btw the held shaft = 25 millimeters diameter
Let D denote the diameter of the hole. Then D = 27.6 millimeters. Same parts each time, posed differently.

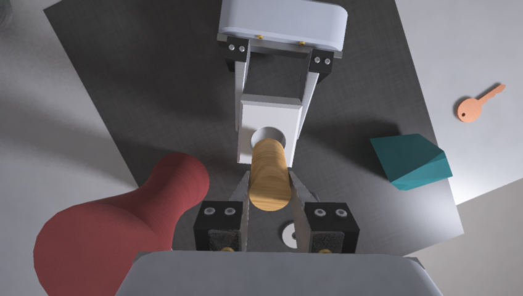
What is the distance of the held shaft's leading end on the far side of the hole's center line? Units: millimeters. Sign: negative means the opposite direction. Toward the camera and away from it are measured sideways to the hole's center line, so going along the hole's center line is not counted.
3.8
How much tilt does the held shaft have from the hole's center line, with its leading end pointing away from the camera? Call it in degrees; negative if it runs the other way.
3
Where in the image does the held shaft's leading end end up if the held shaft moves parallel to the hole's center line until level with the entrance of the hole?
(267, 146)

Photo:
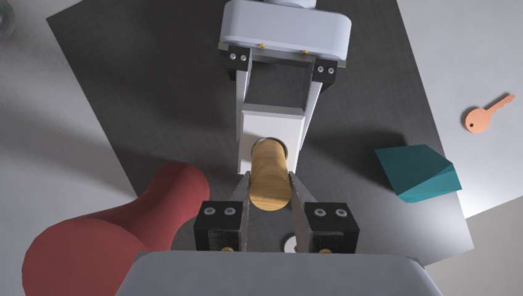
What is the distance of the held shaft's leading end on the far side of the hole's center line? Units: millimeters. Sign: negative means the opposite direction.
-0.1
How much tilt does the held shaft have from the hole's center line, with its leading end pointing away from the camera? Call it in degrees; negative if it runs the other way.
3
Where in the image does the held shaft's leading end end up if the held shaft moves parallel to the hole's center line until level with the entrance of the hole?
(268, 153)

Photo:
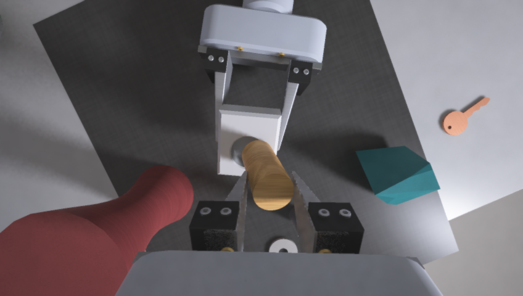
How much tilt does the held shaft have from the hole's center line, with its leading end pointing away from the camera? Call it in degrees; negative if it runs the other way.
2
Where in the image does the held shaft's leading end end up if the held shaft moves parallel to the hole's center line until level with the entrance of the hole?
(257, 153)

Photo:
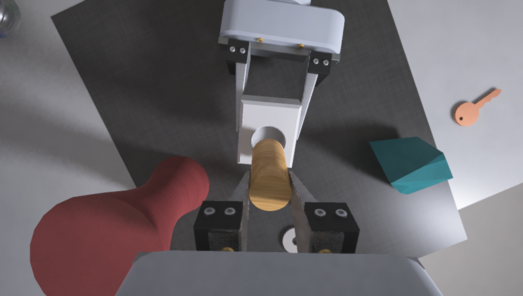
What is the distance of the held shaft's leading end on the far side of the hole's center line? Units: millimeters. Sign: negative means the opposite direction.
4.3
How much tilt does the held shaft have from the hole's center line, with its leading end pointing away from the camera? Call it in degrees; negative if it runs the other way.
0
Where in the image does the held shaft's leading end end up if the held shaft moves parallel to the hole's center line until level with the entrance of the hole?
(267, 147)

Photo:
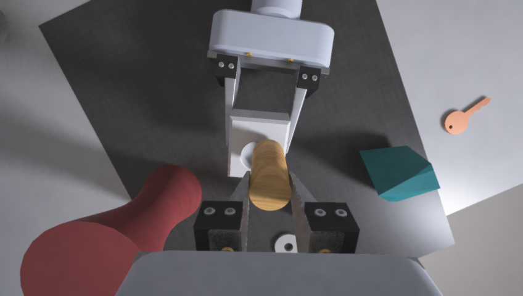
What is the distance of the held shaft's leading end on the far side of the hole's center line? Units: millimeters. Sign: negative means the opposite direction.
-6.5
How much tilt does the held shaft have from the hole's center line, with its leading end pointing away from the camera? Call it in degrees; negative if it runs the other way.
3
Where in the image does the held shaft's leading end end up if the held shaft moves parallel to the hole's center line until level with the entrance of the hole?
(267, 149)
